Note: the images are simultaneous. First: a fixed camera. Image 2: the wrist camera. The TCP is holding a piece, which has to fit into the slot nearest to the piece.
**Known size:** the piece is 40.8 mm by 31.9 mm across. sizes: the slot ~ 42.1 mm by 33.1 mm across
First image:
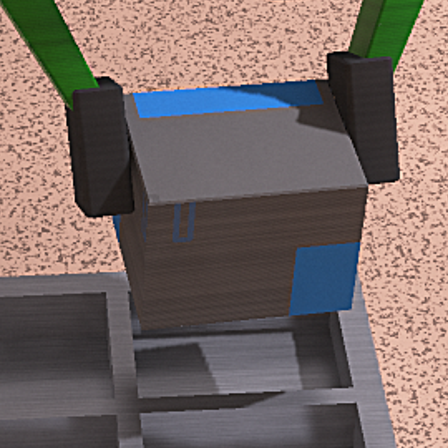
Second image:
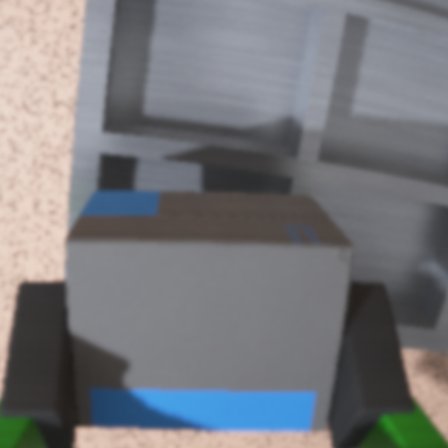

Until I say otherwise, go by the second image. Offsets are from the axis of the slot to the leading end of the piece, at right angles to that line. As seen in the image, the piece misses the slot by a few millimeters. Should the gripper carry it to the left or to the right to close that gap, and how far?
To the left, 2 mm
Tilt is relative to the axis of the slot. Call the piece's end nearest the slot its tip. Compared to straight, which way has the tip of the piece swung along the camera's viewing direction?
Away from the camera
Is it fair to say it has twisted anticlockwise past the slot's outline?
Yes
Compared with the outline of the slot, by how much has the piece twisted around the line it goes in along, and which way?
Anticlockwise, 6.8°.
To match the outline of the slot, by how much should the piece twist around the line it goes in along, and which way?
Clockwise, 6.8°.
